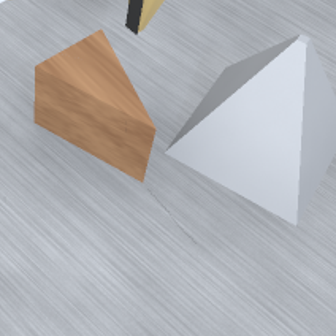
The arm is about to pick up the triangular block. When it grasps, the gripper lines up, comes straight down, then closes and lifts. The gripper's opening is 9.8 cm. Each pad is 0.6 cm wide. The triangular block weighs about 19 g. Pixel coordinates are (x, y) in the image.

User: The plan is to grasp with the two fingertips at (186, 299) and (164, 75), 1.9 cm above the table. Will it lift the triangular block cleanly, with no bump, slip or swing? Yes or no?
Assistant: No
